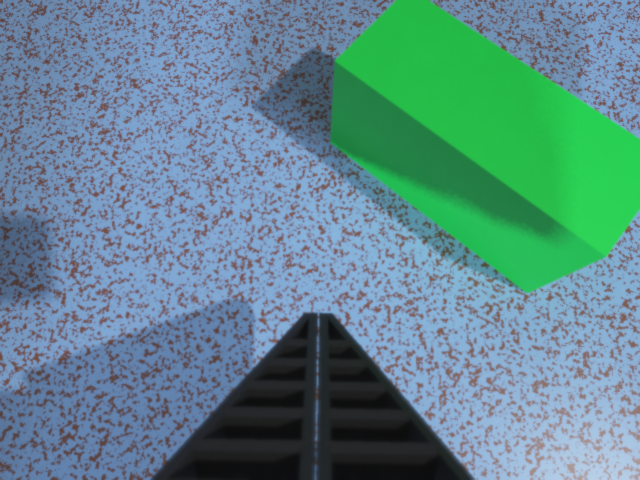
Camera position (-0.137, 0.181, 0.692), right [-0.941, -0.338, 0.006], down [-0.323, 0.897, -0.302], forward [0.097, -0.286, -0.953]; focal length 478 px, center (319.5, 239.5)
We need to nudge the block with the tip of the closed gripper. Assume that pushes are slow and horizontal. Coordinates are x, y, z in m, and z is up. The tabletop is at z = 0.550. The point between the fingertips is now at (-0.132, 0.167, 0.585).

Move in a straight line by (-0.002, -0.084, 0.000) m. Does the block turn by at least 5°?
Yes

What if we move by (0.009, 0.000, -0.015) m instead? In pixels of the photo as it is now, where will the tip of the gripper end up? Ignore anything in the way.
(286, 318)

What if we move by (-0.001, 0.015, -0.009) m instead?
(298, 390)

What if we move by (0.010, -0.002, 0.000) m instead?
(280, 297)

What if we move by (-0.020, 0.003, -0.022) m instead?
(385, 368)
